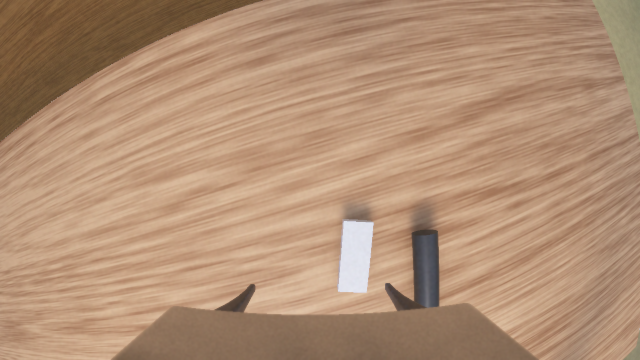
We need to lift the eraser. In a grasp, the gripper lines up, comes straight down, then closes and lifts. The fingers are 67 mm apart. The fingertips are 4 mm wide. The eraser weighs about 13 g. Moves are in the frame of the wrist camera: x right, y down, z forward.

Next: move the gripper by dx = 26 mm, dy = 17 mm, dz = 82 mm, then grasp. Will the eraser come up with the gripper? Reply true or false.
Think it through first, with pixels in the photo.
Open fingertips: (310, 272) and (393, 269)
Their height above the table: 8 mm
Way in: clear.
The fingers overlap it by 4 mm from their tips.
Width at the pads: 22 mm
Once gripped, the pads press on it about 5° from head-on.
Weight: about 13 g
Center of mass: (354, 256), 13 mm horizontally from the middle of where it's gripped
The pads can hold that.
Answer: true

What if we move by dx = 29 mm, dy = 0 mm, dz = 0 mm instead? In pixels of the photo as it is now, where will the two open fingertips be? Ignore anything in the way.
(312, 288) and (437, 282)

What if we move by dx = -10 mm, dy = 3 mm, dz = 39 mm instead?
(253, 270) and (356, 270)
